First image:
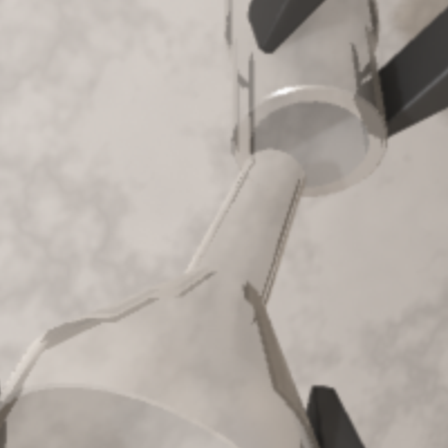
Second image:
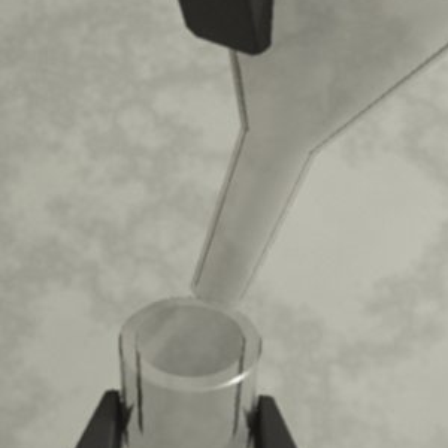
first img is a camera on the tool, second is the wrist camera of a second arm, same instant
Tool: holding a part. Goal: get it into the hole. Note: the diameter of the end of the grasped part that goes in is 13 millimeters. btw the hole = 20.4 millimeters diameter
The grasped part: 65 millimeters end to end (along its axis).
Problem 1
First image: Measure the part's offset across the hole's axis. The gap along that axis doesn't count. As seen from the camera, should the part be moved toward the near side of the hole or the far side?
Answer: far
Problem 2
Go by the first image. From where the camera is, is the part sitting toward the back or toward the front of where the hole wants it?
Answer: front
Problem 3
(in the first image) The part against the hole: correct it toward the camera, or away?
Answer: away
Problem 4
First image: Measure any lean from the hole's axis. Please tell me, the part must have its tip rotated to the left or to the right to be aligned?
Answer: To the left.
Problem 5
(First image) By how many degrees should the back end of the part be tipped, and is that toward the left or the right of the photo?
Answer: 15.6°, toward the right.
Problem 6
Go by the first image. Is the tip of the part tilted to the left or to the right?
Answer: The tip is tilted to the right.
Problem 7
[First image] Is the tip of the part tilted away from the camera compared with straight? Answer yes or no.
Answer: yes
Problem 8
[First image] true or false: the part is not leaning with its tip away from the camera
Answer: false
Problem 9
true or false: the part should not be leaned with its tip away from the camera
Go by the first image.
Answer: true
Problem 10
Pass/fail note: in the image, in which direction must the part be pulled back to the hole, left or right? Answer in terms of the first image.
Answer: Right
